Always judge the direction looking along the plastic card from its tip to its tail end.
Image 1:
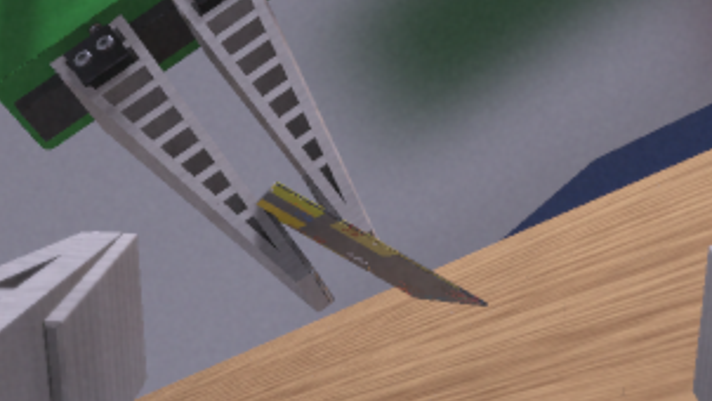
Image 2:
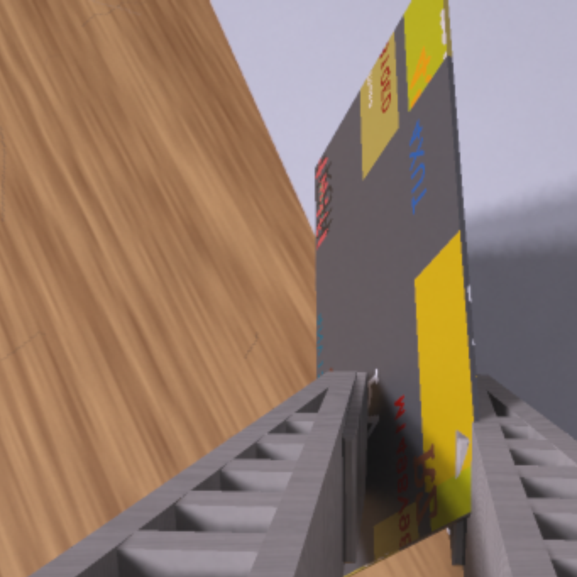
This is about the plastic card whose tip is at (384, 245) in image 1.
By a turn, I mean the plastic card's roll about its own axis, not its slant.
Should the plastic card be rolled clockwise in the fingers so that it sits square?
Yes

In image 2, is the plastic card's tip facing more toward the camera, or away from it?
Away
